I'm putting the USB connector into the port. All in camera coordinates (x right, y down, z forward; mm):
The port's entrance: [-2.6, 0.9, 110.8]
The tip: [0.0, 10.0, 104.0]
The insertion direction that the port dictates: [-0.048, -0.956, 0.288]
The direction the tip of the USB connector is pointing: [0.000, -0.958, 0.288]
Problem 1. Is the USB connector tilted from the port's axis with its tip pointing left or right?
Right
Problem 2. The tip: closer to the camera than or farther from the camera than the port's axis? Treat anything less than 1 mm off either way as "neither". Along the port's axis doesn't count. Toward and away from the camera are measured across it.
Closer
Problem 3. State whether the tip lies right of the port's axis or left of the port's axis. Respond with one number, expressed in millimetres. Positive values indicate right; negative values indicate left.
+2.1
